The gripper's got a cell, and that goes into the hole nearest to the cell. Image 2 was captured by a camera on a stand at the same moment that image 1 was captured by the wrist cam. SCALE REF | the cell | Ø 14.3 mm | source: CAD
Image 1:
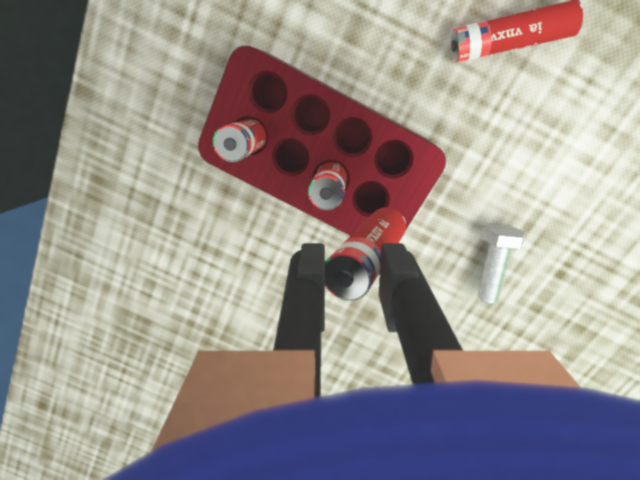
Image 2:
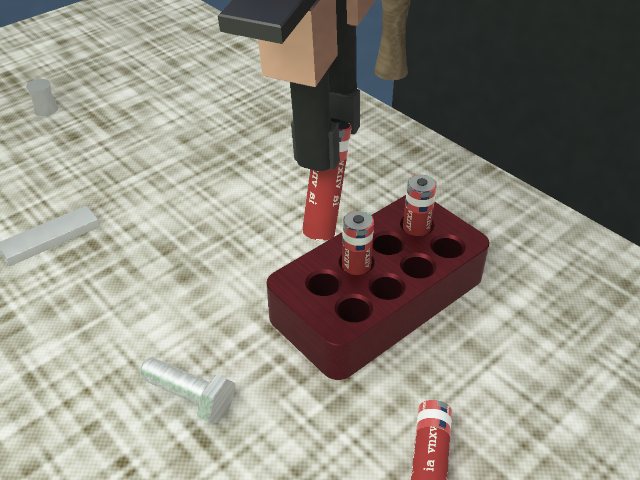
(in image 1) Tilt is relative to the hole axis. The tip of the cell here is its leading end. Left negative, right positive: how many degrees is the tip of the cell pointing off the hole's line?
16°
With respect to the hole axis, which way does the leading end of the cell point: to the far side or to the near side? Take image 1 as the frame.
far side
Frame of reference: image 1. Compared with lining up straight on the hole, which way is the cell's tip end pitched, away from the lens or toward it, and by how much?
Away from the lens, 4°
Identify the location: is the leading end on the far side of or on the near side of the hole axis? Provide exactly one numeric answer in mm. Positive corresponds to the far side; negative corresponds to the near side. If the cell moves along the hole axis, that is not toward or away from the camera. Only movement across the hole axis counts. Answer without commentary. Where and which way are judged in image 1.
1.1
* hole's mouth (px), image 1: [370, 199]
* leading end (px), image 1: [387, 225]
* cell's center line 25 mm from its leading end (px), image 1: [370, 247]
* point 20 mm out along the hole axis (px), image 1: [371, 211]
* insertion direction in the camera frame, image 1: [0.09, -0.35, 0.93]
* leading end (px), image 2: [318, 233]
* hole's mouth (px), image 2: [323, 282]
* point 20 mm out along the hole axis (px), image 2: [323, 251]
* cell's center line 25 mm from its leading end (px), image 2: [325, 180]
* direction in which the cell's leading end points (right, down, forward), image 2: [-0.13, 0.87, 0.47]
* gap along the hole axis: 36.3 mm
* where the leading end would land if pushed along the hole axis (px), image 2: [318, 290]
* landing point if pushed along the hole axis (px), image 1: [383, 200]
